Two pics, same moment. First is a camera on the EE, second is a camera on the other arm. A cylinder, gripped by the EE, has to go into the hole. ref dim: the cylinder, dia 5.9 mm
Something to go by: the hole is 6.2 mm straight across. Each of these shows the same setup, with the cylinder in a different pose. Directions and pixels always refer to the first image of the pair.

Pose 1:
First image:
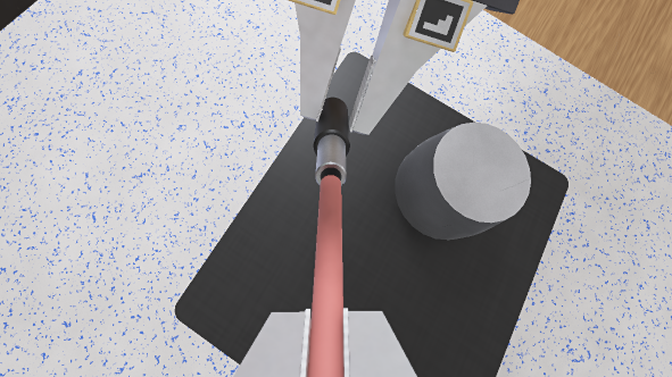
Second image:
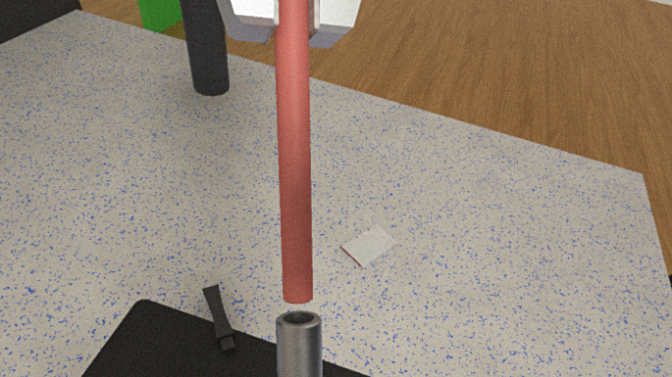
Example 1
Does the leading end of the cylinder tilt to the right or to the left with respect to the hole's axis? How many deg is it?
0°
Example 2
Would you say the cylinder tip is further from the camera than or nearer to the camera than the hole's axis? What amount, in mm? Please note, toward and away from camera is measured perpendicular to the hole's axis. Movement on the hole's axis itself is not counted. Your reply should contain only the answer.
0.0 mm
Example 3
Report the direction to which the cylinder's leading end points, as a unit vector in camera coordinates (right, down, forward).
[0.00, -0.31, 0.95]

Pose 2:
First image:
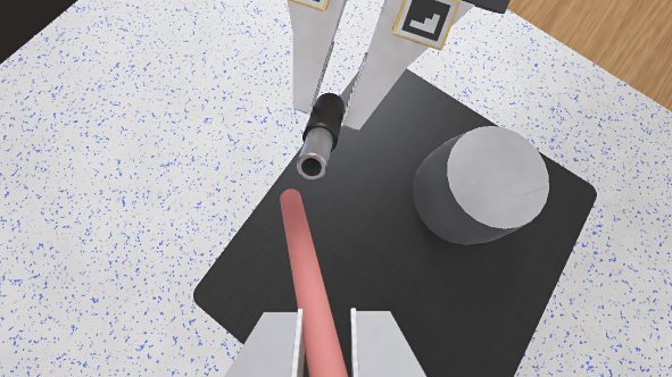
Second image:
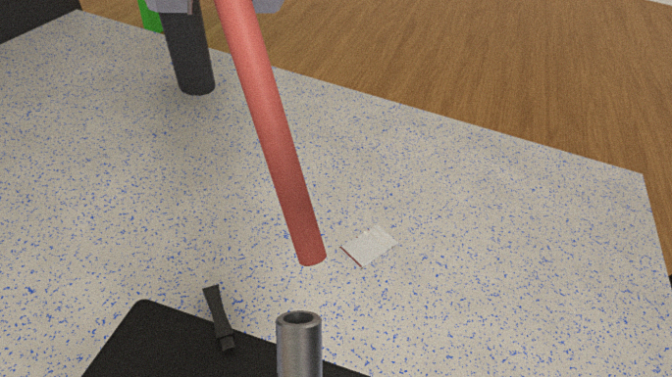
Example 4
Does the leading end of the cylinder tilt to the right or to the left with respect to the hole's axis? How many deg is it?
left, 15°
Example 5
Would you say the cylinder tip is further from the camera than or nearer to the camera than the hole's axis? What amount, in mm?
further, 5.3 mm
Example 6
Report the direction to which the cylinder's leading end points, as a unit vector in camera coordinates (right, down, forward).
[-0.20, -0.22, 0.95]

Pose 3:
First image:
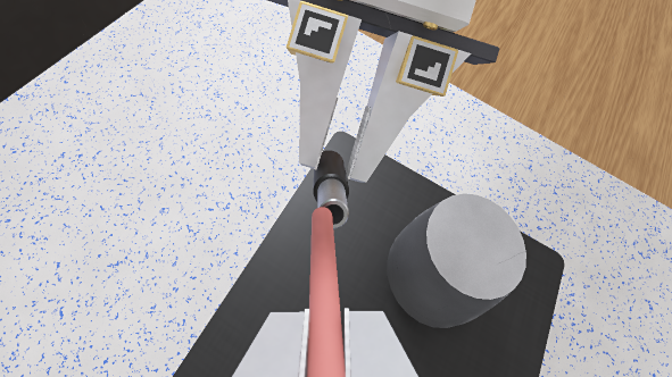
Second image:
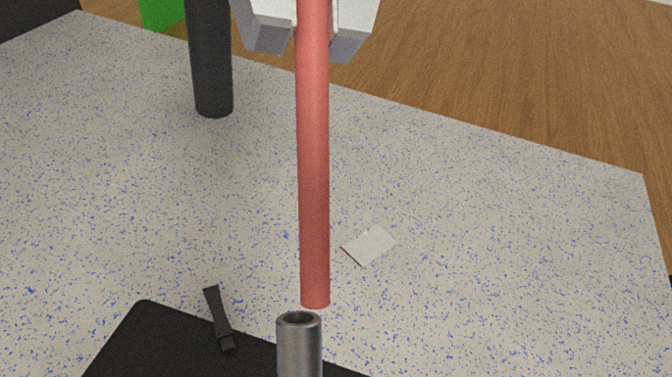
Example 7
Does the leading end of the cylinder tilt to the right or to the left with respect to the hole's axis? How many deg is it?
0°
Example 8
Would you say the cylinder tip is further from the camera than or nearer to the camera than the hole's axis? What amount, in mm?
nearer, 0.7 mm
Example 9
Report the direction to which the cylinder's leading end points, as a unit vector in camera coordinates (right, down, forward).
[-0.05, -0.10, 0.99]

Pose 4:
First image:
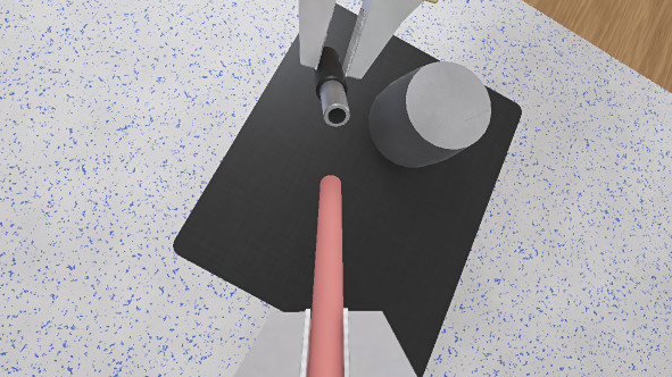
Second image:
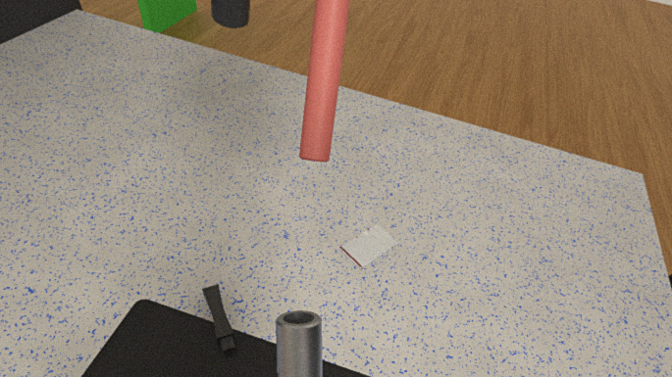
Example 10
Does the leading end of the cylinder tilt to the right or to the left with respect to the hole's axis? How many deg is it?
right, 5°
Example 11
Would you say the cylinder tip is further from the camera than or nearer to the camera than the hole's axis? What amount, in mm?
further, 3.3 mm
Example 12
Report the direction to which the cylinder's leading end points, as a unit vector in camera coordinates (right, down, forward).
[0.00, -0.31, 0.95]
